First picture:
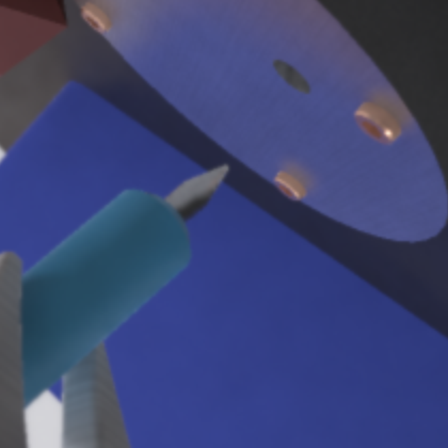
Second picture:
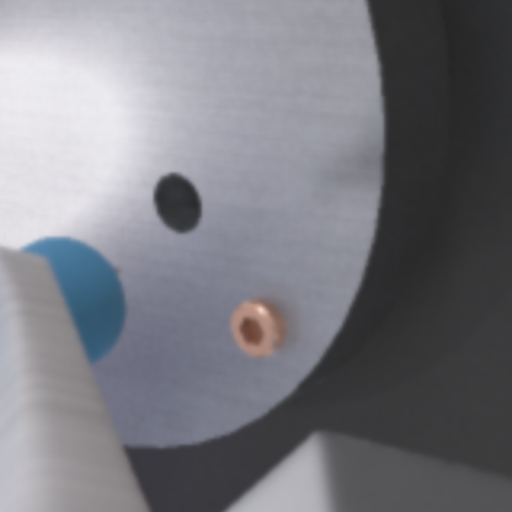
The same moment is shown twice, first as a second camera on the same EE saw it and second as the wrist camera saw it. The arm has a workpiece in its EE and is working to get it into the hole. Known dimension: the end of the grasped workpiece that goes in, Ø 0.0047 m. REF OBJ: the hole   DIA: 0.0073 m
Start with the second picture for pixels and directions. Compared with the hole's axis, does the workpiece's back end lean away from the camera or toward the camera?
Toward
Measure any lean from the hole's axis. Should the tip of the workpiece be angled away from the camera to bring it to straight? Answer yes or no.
no
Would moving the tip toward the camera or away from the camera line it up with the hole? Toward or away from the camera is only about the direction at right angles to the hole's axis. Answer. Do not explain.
Away
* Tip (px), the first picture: [226, 167]
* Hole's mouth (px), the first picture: [291, 76]
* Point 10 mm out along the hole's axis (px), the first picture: [247, 127]
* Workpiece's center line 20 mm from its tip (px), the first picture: [131, 248]
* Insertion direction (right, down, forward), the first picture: [0.66, -0.75, -0.02]
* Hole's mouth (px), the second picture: [177, 203]
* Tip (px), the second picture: [118, 270]
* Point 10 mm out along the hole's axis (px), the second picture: [120, 227]
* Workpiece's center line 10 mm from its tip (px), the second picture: [83, 290]
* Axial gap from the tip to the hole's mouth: 18.1 mm
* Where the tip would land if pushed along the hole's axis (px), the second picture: [224, 224]
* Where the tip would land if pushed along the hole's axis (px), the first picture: [310, 72]
